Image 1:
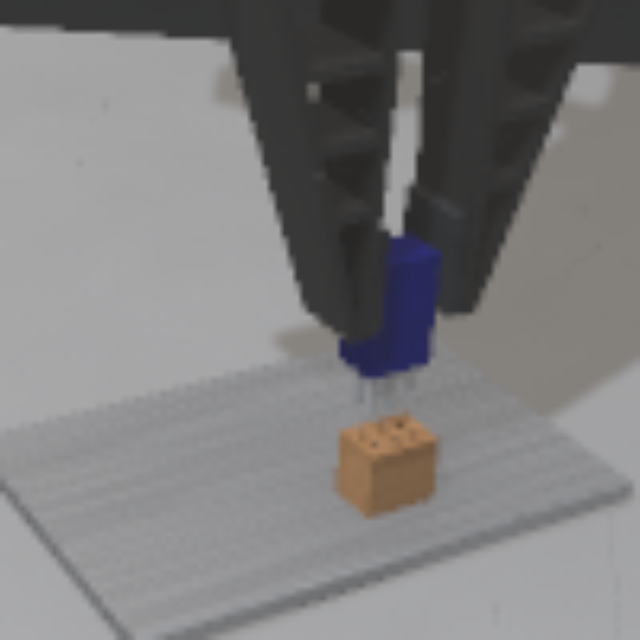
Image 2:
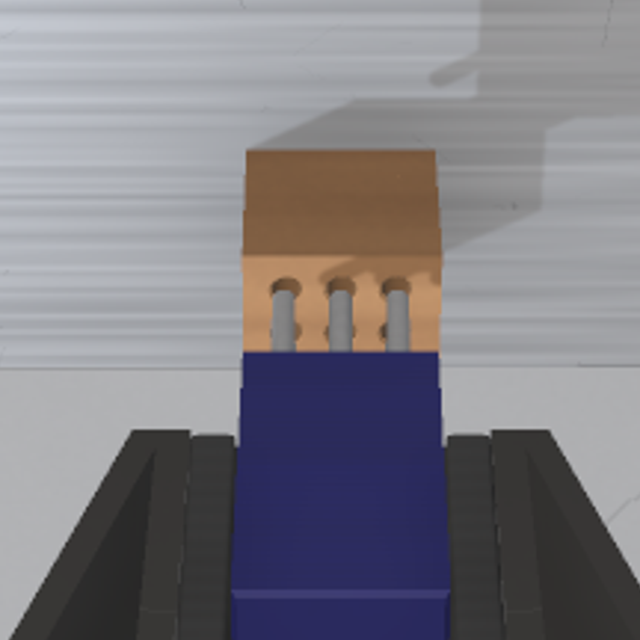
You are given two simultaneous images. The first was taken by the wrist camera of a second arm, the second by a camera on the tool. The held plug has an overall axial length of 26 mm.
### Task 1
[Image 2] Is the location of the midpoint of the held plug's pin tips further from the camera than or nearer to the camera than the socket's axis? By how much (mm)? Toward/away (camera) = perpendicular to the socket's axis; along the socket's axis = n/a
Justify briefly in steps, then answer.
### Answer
Image 2: leading end at (340, 320), socket at (341, 312)
Image 1: leading end at (381, 402), socket at (390, 434)
Let g be the gap along the axis, d the offset away from image 2's camera, and s the offset to the right in image 2
s ≈ -0.1 mm
In image 2 it looks 0.5 mm out along the axis: 0.64 g + 0.77 d = 0.5
In image 1 it looks 4.9 mm out along the axis: 0.86 g - 0.4 d + 0.32 s = 4.9
Solving: g = 4.4 mm, d = -3.0 mm
Answer: nearer, 3.0 mm
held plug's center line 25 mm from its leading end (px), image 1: (393, 258)
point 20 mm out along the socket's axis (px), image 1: (401, 321)
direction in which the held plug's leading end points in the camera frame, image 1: [-0.03, 0.85, 0.53]
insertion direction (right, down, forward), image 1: [-0.04, 0.85, 0.53]
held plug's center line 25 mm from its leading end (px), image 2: (340, 627)
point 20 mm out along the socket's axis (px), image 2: (345, 540)
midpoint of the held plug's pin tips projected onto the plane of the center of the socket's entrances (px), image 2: (340, 275)
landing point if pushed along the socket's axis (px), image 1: (378, 426)
